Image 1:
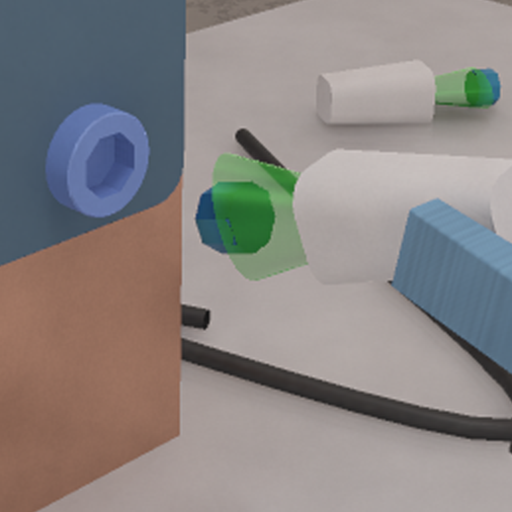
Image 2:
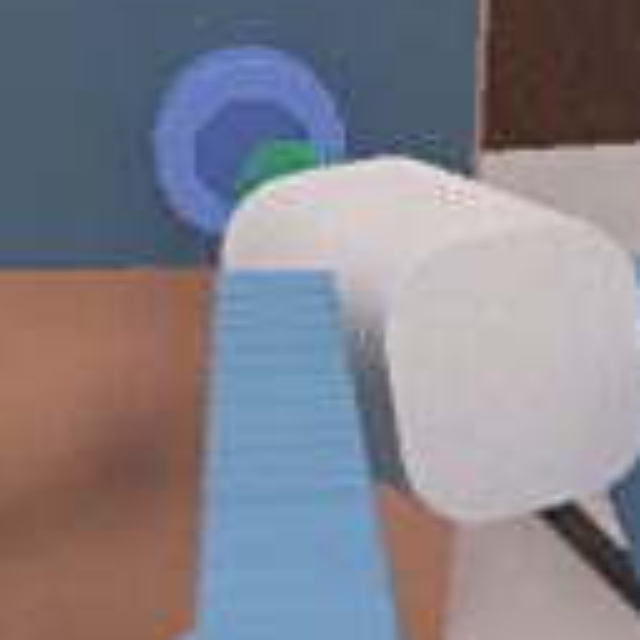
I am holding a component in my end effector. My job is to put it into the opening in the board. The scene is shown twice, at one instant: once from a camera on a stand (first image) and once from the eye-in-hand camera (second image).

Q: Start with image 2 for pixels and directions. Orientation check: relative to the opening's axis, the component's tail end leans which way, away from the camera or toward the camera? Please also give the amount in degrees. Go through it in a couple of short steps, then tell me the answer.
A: Tip at (284, 266)
50 mm back along its center line: (430, 332)
If it were straight, that would be at (369, 526)
The difference has a component of 147.7 px toward the camera
At about 11.58 px/mm, that's 147.7 / 11.58 = 12.8 mm
Its tail end leans asin(12.8 / 50) = 15° that way, so its tip points away from the camera
Answer: toward, 15 deg
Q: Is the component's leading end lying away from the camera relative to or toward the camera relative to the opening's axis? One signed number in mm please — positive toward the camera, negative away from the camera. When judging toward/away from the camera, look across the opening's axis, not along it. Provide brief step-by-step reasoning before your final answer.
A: Image 2: tip at (284, 266), opening at (251, 153)
Image 1: tip at (217, 217), opening at (110, 165)
Let g be the gap along the axis, d the offset away from image 2's camera, and s the offset to the right in image 2
s ≈ -0.5 mm
In image 2 it looks 12.2 mm out along the axis: 0.34 g + 0.94 d = 12.2
In image 1 it looks 23.5 mm out along the axis: 0.73 g + 0.52 d + 0.44 s = 23.5
Solving: g = 31.3 mm, d = 1.7 mm
Answer: -1.7
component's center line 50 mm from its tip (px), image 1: (427, 216)
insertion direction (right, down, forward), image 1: [-0.74, -0.32, 0.59]
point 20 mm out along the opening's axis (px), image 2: (271, 212)
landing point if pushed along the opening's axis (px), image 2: (251, 166)
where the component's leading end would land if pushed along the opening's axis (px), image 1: (110, 173)
